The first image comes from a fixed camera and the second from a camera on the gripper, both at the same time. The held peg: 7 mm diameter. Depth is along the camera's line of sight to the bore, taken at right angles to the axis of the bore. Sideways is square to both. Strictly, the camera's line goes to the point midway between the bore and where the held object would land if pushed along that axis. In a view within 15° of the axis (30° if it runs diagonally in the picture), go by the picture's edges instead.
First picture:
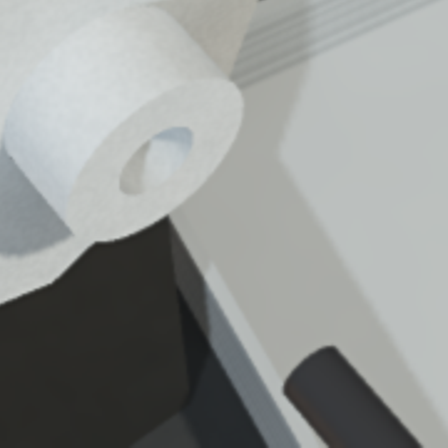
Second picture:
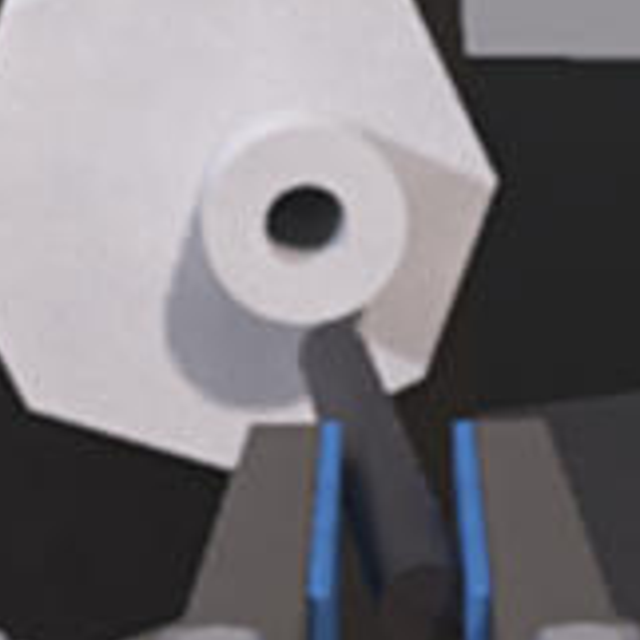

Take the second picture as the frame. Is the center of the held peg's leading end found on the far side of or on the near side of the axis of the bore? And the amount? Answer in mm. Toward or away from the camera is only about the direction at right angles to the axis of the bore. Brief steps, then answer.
The second picture: tip at (333, 355), bore at (306, 225)
The first picture: tip at (310, 371), bore at (156, 161)
Let g be the gap along the axis, d the offset away from the second picture's camera, and s the offset to the right in the second picture
s ≈ -2.2 mm
In the second picture it looks 13.0 mm out along the axis: 0.26 g + 0.97 d + 0.02 s = 13.0
In the first picture it looks 25.6 mm out along the axis: 0.89 g + 0.46 d = 25.6
Solving: g = 25.3 mm, d = 6.7 mm
Answer: 6.7 mm to the far side
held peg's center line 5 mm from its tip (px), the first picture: (341, 408)
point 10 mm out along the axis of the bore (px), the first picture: (214, 228)
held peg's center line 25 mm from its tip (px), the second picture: (364, 440)
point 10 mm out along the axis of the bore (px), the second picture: (315, 248)
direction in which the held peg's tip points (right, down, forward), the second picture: [-0.12, -0.16, 0.98]
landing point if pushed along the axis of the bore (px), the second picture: (308, 288)
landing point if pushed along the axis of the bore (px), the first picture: (160, 197)
